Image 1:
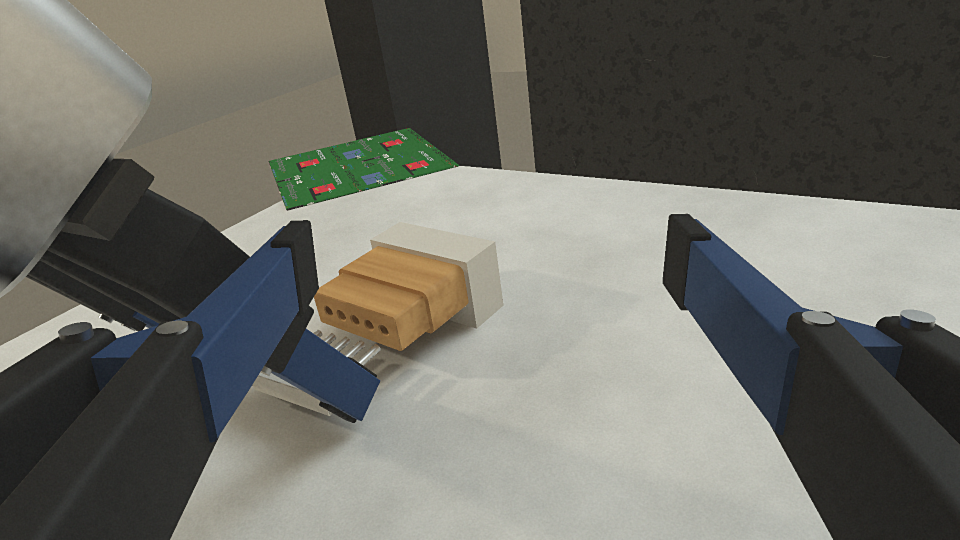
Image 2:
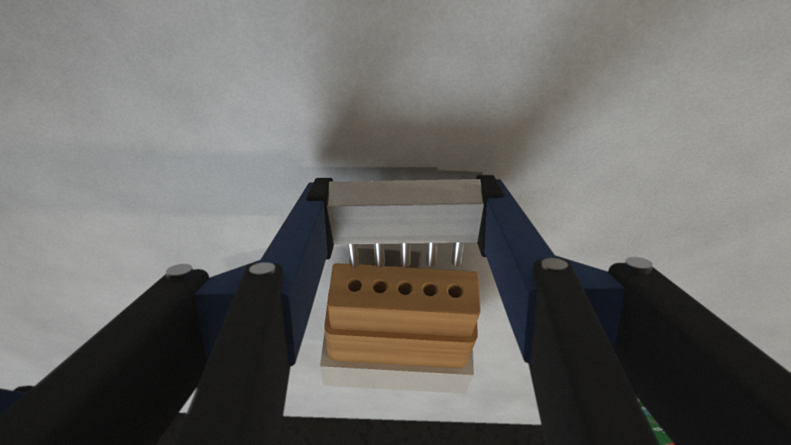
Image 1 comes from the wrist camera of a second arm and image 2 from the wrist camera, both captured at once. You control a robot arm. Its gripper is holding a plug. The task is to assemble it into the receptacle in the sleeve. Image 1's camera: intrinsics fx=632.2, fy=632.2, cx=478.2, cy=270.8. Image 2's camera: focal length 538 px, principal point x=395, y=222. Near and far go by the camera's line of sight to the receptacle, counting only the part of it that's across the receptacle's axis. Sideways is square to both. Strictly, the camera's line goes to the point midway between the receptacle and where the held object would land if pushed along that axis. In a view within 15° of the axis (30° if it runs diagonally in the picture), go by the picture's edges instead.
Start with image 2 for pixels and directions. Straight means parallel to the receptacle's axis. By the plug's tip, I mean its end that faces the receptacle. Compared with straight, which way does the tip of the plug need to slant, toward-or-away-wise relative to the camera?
Away from the camera
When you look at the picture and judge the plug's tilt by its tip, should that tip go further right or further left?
The tip should go further left.
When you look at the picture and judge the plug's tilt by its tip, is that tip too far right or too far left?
The tip is too far right.
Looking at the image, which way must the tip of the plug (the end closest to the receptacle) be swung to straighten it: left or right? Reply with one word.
left
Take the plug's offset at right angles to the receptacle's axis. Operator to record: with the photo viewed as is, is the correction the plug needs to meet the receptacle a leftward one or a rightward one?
Rightward
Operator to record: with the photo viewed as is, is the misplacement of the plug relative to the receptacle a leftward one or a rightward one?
Leftward
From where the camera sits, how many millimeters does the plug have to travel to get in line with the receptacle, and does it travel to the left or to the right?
1 mm, to the right
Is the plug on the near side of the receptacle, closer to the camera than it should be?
No
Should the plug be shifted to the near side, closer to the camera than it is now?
Yes
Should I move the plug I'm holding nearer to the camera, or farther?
I should move it nearer.
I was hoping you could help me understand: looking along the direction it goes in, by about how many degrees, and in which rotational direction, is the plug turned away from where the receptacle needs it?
3° counterclockwise
